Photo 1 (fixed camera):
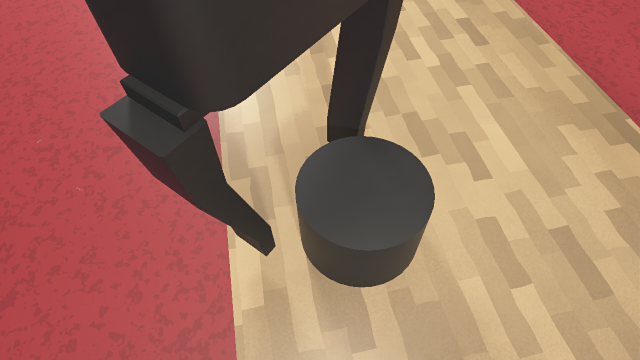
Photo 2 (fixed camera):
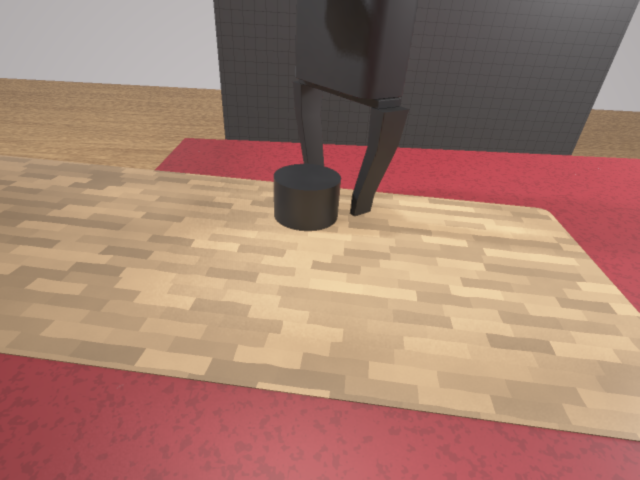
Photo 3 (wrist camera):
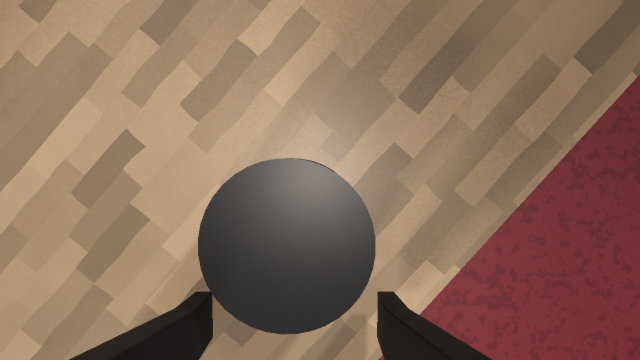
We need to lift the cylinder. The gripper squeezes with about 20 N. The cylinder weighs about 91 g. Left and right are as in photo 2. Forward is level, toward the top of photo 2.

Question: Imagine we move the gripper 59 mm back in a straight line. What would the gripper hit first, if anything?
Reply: The cylinder
